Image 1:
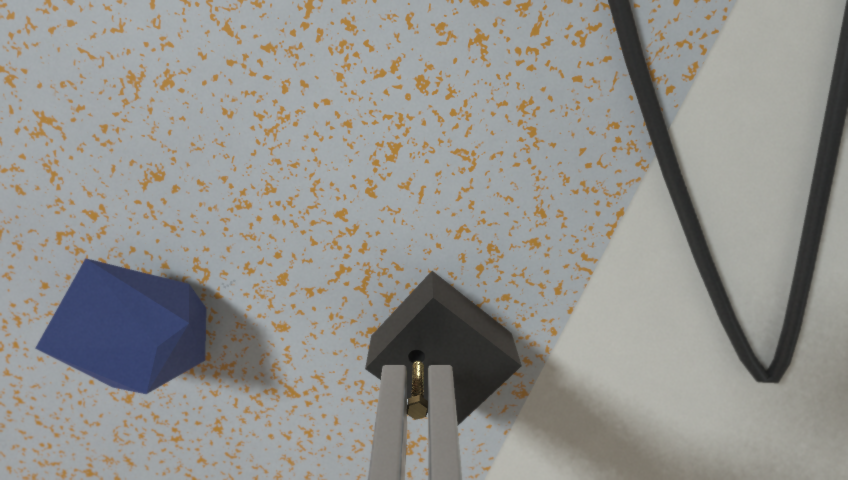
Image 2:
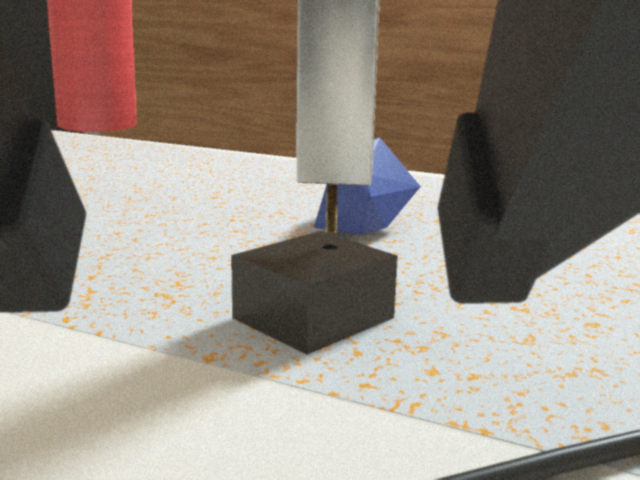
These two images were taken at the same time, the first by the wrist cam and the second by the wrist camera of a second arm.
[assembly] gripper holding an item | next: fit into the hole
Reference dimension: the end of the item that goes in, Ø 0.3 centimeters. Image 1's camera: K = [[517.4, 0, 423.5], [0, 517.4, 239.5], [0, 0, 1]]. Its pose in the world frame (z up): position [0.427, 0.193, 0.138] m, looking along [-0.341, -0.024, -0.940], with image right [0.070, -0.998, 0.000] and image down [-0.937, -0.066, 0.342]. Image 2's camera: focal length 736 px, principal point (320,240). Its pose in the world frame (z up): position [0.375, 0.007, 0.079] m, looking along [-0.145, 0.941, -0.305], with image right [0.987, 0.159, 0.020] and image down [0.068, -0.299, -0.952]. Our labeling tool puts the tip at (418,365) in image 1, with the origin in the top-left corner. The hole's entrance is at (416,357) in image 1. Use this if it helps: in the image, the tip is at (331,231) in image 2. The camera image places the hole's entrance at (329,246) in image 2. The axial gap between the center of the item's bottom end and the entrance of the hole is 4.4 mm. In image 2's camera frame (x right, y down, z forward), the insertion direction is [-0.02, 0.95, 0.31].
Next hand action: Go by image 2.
It's lined up and straight, so push it straight in.
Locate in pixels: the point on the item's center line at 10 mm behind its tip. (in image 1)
(417,389)
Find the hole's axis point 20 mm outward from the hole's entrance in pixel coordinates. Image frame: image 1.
(415,404)
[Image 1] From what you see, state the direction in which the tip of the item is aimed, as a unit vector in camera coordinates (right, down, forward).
[0.00, -0.34, 0.94]
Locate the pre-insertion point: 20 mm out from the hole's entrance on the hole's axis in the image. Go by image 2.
(331,172)
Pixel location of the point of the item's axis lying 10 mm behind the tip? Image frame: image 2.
(332,194)
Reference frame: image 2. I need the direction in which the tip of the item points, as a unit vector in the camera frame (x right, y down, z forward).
[-0.02, 0.95, 0.31]
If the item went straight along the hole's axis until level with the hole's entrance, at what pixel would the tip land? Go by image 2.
(330,247)
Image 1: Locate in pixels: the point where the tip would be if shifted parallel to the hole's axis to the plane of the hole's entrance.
(418,356)
